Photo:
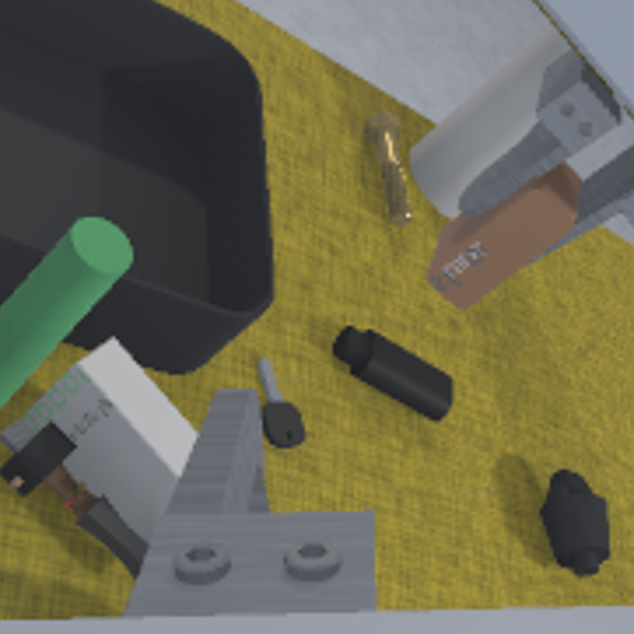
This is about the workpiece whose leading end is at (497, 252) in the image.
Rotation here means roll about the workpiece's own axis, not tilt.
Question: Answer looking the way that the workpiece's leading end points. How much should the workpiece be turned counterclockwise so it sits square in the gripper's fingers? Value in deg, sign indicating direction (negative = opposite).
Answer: 4
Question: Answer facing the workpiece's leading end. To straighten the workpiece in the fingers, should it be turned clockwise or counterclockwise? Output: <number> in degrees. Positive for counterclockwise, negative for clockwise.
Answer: -4
